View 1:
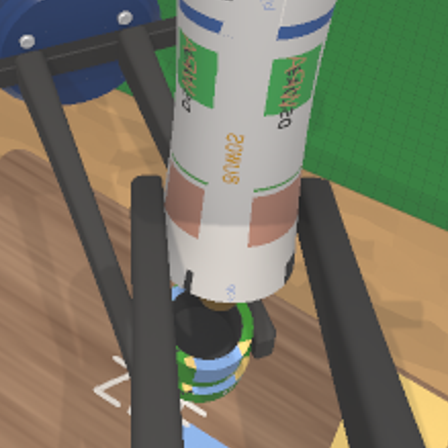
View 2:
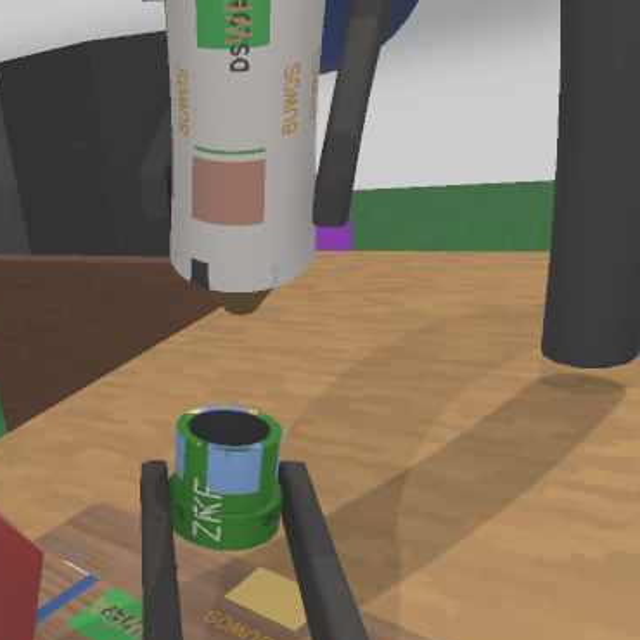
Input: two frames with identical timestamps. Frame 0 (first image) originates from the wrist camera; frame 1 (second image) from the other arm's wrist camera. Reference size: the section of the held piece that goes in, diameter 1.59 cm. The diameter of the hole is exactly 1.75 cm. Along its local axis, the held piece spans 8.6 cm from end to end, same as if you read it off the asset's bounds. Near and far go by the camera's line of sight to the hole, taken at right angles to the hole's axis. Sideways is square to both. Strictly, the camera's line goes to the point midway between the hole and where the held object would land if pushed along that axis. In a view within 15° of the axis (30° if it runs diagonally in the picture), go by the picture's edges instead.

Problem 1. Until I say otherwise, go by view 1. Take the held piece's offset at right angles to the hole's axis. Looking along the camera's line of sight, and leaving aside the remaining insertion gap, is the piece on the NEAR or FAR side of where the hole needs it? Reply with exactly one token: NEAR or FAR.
NEAR
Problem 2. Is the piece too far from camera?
No
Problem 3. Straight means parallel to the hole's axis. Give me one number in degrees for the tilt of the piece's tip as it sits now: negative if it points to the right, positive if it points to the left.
-7°
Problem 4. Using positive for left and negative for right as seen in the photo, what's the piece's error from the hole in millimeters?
-1.1 mm
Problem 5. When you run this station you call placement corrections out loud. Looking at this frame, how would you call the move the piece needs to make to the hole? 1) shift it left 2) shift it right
1
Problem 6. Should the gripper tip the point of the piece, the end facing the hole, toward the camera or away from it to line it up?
Away from it
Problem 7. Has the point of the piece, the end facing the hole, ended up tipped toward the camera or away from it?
Toward the camera
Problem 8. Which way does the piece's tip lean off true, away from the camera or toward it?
Toward
